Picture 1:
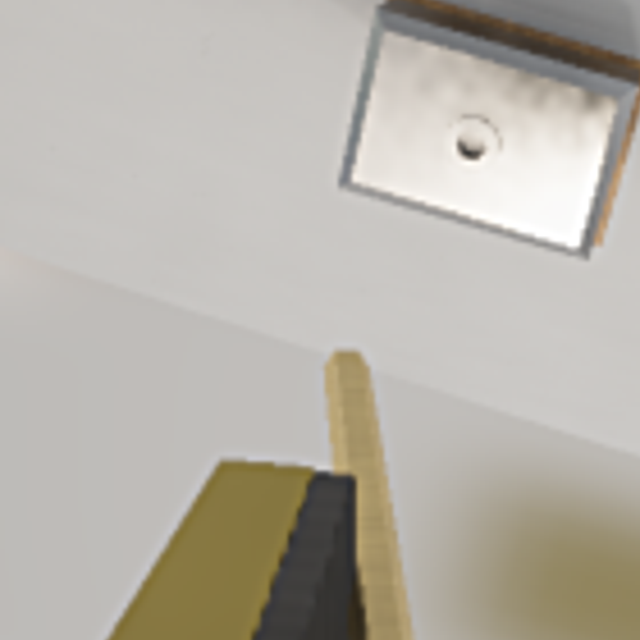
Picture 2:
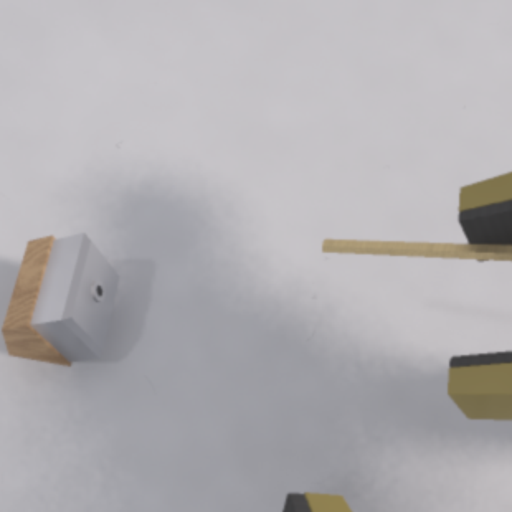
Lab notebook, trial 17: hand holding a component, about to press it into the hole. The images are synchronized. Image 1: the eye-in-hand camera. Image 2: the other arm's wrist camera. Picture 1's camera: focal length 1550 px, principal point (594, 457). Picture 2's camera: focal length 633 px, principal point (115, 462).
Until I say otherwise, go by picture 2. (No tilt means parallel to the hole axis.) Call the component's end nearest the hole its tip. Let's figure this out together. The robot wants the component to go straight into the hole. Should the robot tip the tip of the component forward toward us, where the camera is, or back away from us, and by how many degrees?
Forward toward us, 10 degrees.
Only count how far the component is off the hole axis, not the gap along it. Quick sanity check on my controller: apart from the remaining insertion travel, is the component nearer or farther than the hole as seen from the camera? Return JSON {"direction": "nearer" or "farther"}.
{"direction": "nearer"}
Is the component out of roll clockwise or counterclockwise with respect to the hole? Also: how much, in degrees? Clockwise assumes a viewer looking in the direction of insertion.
Unclear from this view: somewhere between 4 degrees clockwise and 31 degrees counterclockwise. I'd look again from closer, or from another side.
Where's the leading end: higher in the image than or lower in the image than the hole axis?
Higher
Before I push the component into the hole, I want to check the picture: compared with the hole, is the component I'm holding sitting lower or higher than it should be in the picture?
higher
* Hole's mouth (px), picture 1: (471, 146)
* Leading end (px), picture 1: (346, 366)
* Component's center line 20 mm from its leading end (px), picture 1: (360, 479)
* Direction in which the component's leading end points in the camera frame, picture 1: [-0.19, -0.44, 0.88]
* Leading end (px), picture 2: (324, 245)
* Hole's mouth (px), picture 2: (99, 290)
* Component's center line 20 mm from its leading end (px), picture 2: (404, 248)
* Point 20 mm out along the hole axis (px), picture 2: (154, 280)
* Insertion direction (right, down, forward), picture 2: [-0.85, 0.01, 0.52]
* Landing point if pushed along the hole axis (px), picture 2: (93, 288)
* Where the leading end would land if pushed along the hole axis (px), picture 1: (475, 174)
